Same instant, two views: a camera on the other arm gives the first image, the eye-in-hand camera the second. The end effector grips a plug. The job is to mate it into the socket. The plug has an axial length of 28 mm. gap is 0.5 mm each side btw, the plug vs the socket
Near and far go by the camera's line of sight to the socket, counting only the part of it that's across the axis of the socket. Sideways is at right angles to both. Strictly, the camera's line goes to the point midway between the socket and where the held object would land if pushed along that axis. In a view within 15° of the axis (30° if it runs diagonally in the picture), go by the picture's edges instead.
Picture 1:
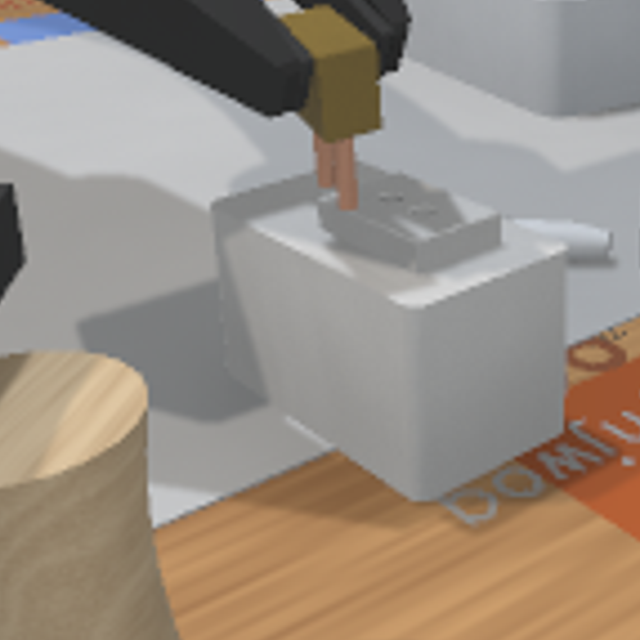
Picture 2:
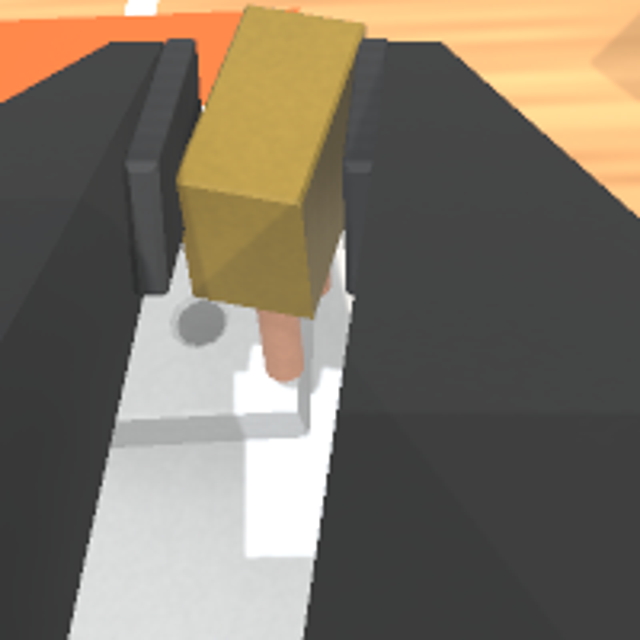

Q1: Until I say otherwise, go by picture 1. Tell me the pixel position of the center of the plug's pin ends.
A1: (338,194)
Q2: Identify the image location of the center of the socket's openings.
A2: (407,203)
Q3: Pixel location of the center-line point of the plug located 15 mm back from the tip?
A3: (330,107)
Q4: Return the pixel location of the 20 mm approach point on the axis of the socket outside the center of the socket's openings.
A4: (402,80)
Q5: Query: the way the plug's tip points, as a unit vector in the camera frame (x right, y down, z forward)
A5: [0.03, 0.86, 0.52]
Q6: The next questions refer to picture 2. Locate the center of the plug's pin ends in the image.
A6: (298,323)
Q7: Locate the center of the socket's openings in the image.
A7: (203,277)
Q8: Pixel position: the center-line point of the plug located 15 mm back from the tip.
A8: (285,208)
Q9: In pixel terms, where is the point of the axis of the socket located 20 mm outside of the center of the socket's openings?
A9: (142,149)
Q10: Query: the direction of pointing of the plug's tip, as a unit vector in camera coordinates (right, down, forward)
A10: [0.00, 0.67, 0.74]
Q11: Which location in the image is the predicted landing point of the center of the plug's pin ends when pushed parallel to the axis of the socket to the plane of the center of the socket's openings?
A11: (304,336)
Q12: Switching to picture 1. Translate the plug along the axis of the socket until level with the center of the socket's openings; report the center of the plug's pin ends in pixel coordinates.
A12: (338,207)
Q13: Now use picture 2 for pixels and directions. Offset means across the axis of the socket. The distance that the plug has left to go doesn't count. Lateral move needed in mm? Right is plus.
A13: -5 mm
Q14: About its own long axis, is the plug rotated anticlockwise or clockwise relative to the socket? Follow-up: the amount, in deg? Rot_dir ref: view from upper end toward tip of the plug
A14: clockwise, 13°
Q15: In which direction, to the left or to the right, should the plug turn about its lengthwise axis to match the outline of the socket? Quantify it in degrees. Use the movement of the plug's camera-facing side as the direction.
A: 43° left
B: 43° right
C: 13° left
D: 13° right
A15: D
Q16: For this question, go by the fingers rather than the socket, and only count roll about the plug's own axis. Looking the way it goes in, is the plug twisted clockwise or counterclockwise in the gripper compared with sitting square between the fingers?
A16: It's twisted clockwise in the gripper.
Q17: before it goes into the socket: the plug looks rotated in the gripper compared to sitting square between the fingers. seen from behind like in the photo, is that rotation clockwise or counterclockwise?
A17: clockwise
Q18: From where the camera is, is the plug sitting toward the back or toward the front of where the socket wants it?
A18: front
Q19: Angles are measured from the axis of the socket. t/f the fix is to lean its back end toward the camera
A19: true
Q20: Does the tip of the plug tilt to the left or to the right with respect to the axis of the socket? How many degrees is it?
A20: left, 9°
